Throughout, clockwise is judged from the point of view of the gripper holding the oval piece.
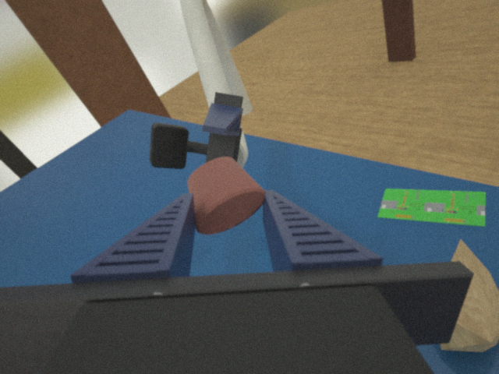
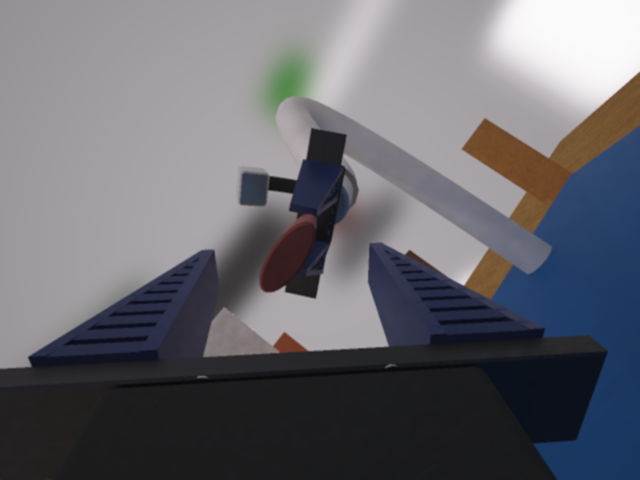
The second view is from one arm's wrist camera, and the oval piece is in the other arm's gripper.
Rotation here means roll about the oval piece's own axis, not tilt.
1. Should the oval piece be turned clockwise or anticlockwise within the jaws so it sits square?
clockwise
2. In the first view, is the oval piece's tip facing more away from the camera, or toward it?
away
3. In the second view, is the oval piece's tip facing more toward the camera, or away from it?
toward
